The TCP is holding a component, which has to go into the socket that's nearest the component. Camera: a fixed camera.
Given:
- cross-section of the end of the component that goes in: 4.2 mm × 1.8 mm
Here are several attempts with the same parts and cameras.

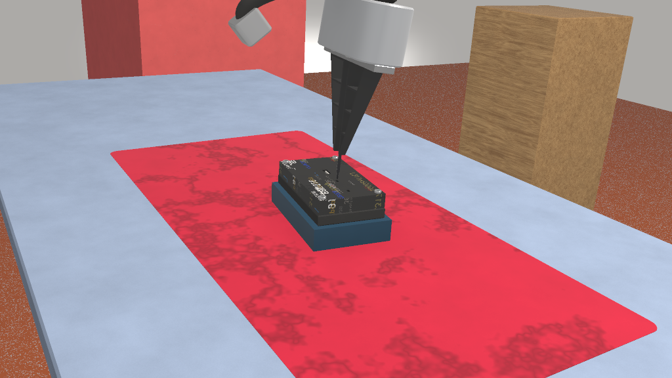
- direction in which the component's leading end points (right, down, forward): [-0.11, 0.91, 0.39]

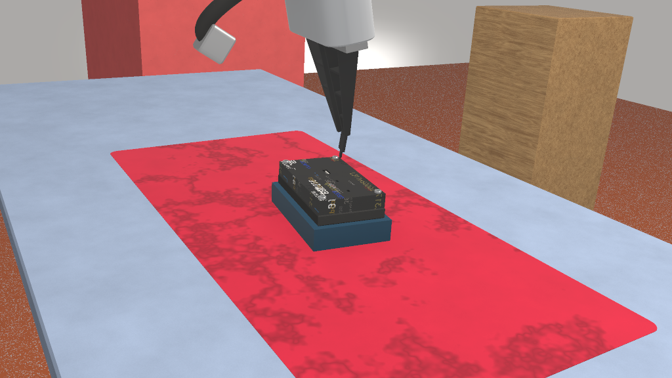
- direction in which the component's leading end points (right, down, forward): [-0.15, 0.82, 0.55]

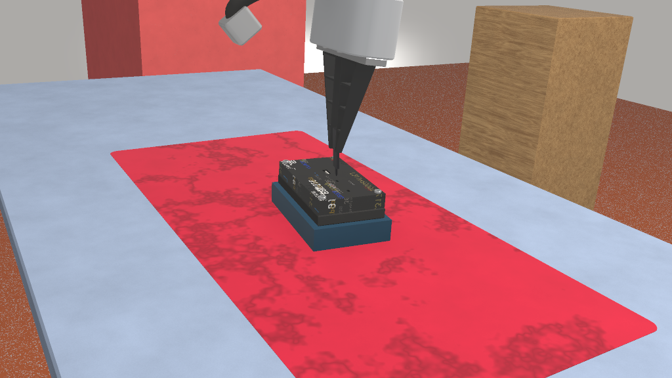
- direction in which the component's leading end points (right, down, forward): [0.00, 0.89, 0.46]

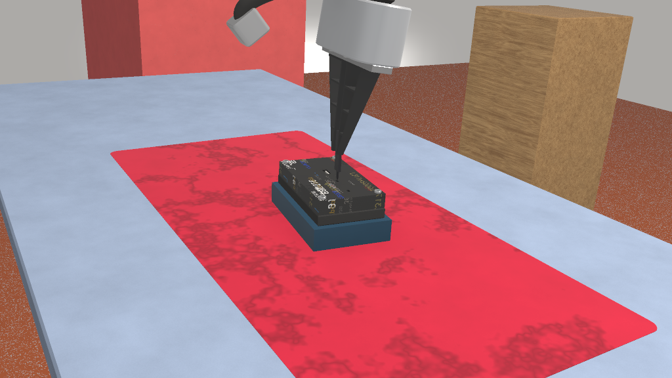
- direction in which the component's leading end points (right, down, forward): [-0.05, 0.93, 0.36]

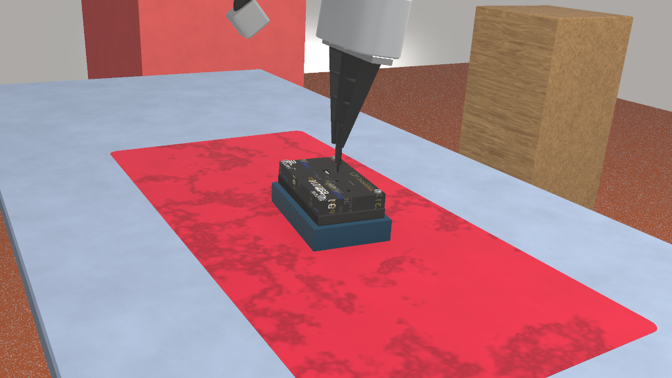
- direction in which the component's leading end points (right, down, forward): [-0.05, 0.94, 0.35]

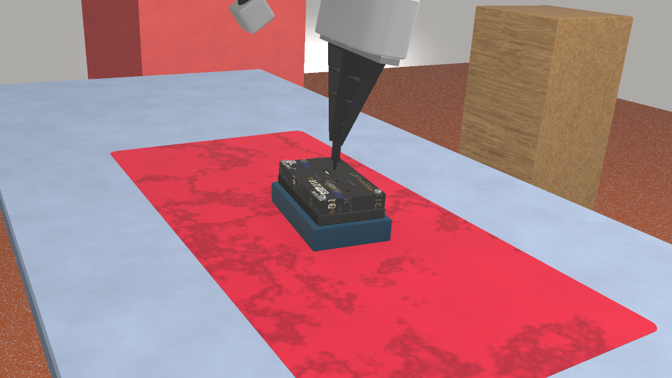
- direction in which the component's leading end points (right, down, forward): [-0.09, 0.92, 0.37]

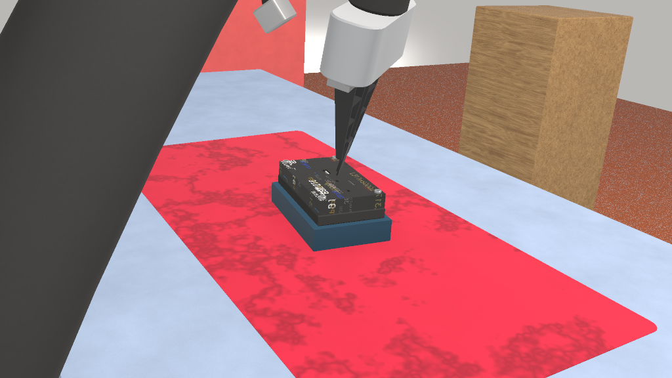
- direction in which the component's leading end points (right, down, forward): [-0.24, 0.66, 0.71]

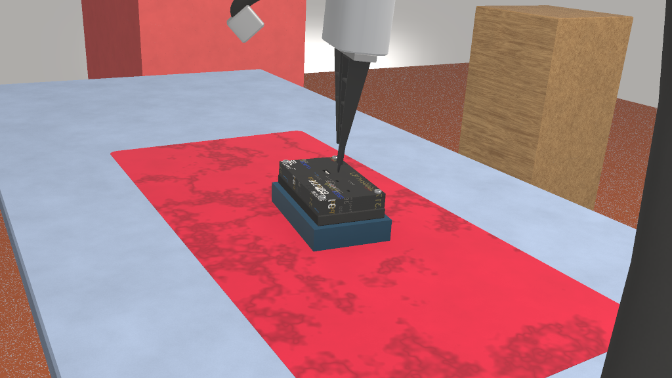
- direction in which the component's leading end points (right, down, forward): [-0.15, 0.94, 0.32]
